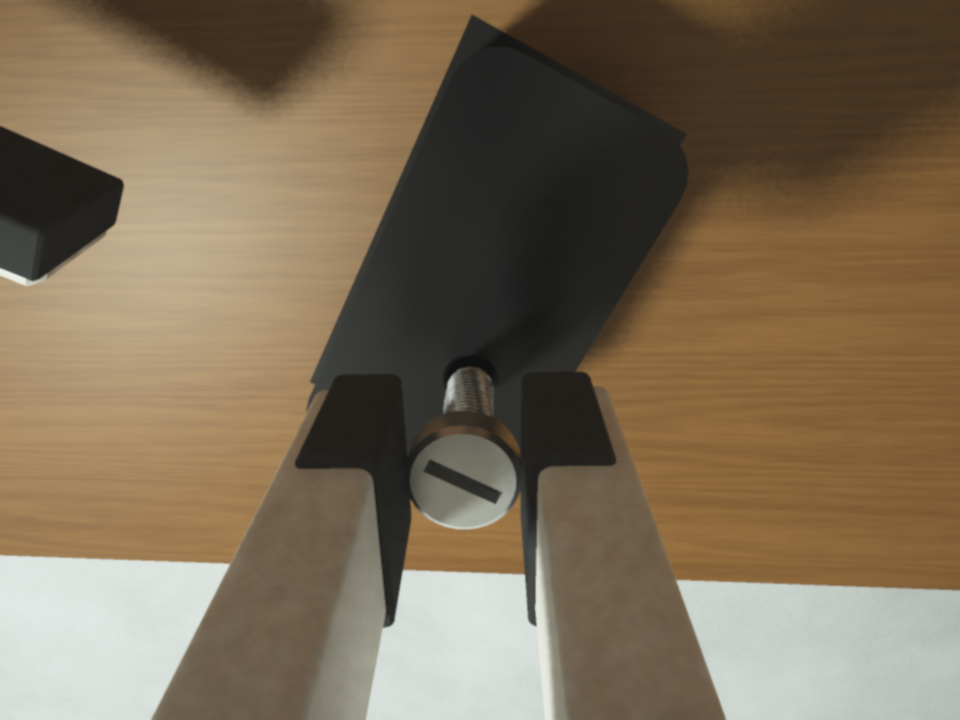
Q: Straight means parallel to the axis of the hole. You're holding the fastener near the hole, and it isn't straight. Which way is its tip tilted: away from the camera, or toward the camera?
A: away
